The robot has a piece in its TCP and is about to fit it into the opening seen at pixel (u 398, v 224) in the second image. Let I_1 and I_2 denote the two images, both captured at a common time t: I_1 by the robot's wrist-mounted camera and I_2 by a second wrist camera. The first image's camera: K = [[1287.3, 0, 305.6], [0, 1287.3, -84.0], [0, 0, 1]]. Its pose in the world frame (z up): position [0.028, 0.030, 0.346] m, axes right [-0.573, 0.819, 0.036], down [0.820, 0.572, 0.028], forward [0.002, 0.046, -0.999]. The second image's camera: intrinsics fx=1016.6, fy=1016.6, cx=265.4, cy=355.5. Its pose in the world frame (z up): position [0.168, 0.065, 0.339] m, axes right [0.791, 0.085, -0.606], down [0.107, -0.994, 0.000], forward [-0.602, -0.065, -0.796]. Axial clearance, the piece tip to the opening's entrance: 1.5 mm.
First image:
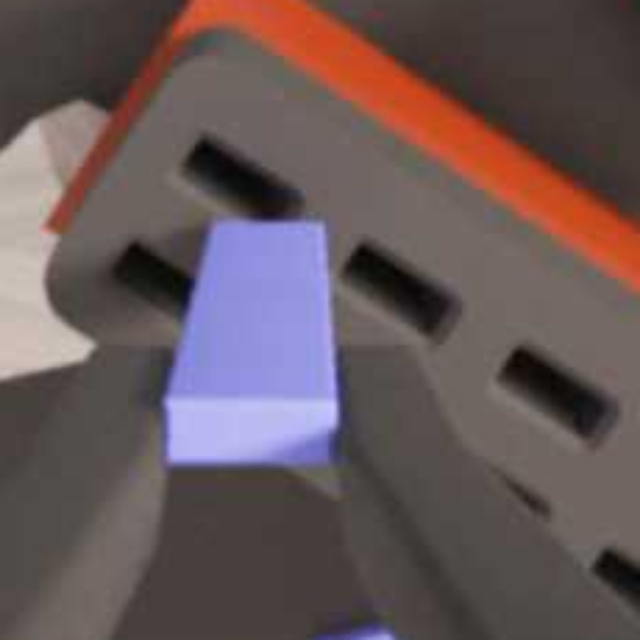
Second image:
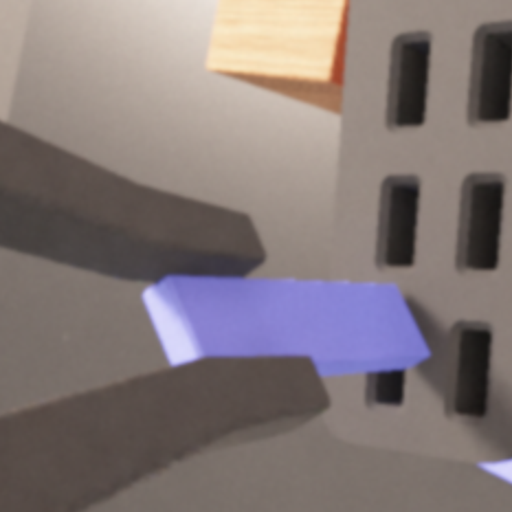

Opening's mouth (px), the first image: (395, 293)
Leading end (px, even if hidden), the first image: (267, 241)
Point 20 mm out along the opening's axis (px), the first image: (412, 343)
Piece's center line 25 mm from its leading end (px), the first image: (261, 295)
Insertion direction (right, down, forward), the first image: [-0.04, -0.03, 1.00]
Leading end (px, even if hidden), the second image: (402, 326)
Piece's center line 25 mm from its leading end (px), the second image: (331, 328)
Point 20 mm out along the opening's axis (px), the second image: (343, 213)
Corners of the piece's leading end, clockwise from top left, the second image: (378, 299), (395, 288), (428, 353), (409, 364)
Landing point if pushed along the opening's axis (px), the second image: (406, 326)
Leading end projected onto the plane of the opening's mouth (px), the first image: (266, 238)
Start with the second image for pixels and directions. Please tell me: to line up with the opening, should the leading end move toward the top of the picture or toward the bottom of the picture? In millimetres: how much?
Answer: 19.7 mm up
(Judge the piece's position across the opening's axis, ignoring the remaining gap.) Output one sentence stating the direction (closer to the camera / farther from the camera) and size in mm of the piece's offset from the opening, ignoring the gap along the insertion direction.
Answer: The piece is 4.9 mm closer to the camera.
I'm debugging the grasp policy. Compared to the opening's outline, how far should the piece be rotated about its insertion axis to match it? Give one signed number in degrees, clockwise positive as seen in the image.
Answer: 33°
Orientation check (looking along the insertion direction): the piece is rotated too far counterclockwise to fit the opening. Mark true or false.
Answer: True
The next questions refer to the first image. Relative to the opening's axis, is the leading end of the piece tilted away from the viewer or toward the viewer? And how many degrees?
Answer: 1° away
